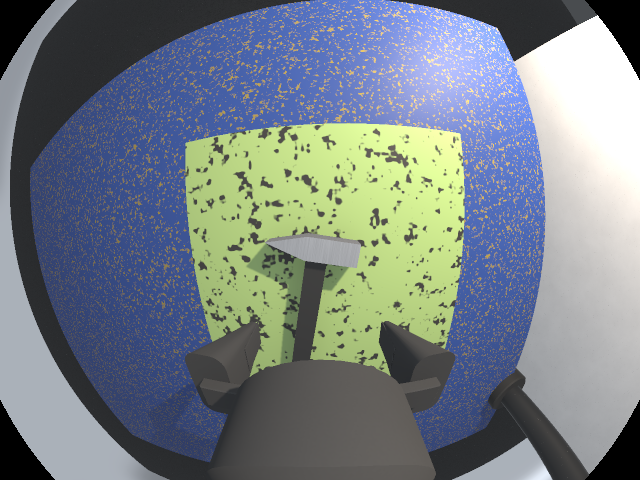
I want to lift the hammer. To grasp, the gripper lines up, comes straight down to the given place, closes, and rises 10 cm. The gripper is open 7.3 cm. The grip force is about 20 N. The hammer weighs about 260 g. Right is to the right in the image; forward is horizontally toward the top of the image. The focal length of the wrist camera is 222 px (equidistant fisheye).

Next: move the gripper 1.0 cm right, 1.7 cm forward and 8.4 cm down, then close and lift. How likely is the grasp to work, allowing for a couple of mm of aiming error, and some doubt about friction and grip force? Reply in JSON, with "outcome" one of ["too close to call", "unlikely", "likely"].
{"outcome": "likely"}

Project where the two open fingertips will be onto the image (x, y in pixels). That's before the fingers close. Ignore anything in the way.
(290, 266) and (369, 266)

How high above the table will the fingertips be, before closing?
0.8 cm

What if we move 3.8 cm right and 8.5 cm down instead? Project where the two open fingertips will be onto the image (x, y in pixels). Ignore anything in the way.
(321, 283) and (395, 281)

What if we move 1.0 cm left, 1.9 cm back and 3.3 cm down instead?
(259, 328) and (354, 329)

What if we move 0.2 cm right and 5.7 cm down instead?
(278, 295) and (365, 294)
